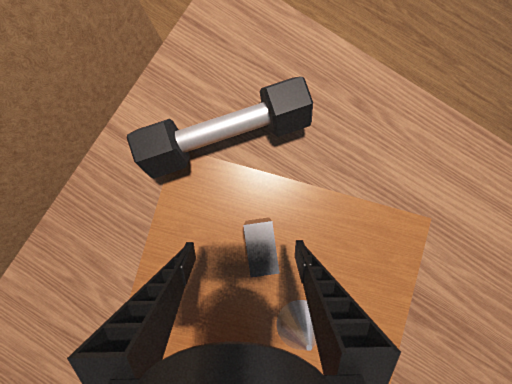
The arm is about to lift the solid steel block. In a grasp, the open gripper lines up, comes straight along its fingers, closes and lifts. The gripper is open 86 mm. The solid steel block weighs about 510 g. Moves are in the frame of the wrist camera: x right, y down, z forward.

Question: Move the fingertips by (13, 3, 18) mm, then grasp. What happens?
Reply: The fingers miss it, and close on air.

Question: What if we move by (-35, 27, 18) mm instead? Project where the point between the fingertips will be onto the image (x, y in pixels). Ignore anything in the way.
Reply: (209, 272)

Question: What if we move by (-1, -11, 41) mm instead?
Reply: (246, 228)
